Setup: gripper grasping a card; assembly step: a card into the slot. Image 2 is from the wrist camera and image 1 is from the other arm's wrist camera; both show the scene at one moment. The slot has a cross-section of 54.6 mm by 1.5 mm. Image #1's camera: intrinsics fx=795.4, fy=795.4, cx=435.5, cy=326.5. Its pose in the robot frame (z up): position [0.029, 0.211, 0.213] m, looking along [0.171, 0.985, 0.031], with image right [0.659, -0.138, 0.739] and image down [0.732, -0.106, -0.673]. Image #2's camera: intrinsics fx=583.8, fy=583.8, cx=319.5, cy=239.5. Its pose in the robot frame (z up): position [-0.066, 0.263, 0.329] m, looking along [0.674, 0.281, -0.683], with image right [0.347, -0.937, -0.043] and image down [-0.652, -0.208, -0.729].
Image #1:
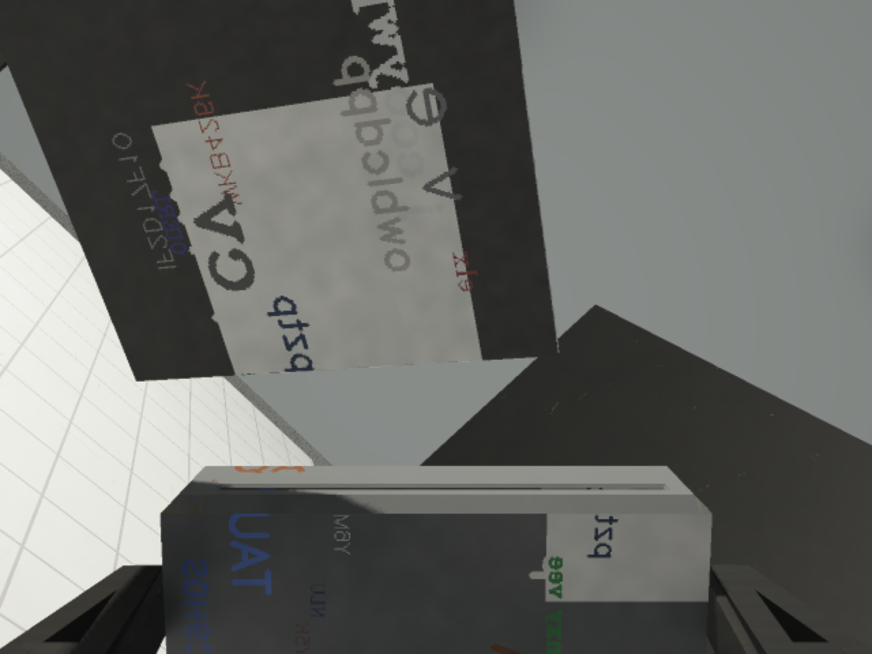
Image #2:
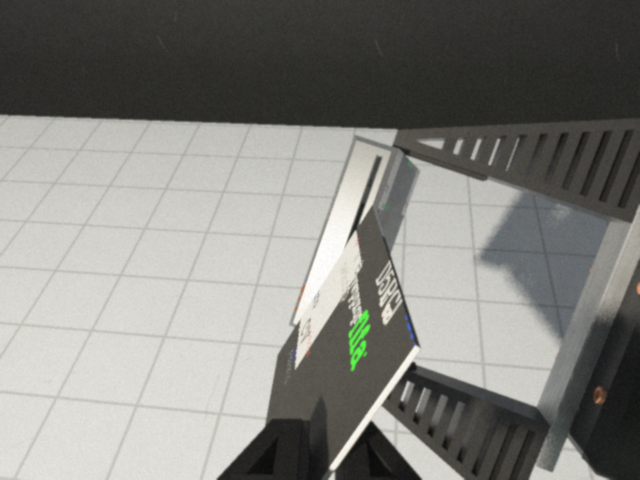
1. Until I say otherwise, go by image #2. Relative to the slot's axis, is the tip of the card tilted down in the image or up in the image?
up
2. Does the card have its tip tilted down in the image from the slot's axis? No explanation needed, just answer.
no
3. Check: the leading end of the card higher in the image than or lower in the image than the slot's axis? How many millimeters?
lower, 12 mm
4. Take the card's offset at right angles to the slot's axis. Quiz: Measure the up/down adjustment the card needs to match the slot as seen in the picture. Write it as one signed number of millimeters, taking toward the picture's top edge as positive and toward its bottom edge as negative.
+12 mm
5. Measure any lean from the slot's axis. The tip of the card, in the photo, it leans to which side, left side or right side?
left
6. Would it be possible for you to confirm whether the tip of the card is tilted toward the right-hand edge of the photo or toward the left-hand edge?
It is tilted toward the left-hand edge.
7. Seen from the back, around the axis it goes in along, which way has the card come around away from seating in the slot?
Clockwise
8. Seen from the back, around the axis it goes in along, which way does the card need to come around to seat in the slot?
Counterclockwise
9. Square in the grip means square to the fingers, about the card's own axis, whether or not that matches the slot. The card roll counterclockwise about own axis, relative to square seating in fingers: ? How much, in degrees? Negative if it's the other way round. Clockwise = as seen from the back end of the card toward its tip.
-29.5
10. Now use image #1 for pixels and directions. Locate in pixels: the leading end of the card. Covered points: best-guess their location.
(333, 368)
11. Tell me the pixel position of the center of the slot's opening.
(442, 486)
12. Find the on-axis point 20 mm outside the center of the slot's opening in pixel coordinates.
(442, 324)
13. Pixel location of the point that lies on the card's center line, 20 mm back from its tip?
(290, 211)
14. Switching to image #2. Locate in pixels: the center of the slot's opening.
(350, 240)
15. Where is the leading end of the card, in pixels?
(324, 282)
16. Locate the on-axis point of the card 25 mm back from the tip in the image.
(323, 318)
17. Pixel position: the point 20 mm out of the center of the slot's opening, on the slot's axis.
(334, 240)
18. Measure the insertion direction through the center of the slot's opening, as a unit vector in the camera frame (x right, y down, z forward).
[0.27, -0.01, 0.96]
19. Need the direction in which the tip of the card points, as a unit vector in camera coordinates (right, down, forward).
[0.02, -0.29, 0.96]
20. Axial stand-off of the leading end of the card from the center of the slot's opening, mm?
15 mm
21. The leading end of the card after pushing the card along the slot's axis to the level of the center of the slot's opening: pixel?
(336, 279)
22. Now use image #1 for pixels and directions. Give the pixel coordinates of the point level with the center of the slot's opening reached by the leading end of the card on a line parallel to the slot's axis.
(335, 486)
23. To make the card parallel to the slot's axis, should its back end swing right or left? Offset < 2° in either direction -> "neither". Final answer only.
right
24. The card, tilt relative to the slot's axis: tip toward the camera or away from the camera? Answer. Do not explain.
away
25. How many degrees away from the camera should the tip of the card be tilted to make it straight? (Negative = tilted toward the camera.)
-18.5°
